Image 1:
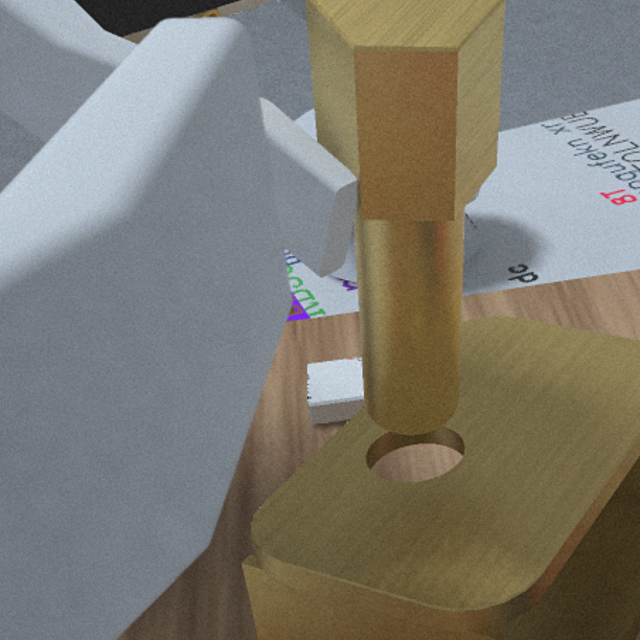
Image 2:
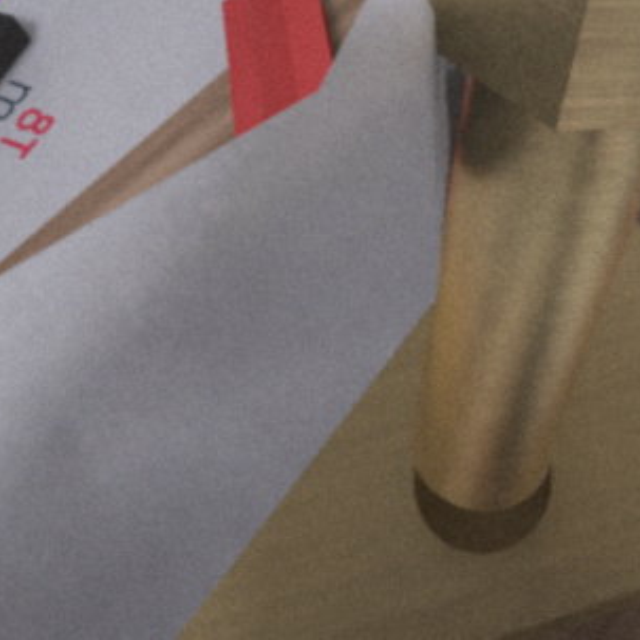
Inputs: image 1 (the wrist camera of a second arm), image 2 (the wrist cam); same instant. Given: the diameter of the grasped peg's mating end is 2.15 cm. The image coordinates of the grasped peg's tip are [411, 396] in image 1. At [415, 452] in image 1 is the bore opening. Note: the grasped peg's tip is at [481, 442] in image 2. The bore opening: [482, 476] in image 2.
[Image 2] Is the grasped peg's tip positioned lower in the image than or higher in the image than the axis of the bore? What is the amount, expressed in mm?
Higher, 1.7 mm
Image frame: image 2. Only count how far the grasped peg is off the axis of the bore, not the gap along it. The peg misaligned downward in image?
No
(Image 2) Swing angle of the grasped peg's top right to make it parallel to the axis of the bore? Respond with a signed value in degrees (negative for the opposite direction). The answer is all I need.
-10
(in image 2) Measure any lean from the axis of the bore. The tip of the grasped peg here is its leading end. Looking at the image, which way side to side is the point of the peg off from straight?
Left
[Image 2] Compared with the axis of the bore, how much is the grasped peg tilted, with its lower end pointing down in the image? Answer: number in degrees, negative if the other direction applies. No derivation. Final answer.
19
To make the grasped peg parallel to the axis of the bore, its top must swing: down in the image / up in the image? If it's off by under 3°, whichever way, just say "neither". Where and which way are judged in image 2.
Down
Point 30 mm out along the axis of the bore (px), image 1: [400, 342]
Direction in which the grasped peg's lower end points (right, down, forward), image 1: [-0.09, 0.67, 0.74]
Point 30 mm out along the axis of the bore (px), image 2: [476, 430]
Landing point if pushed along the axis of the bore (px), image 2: [484, 466]
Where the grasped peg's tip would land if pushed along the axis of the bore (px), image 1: [419, 455]
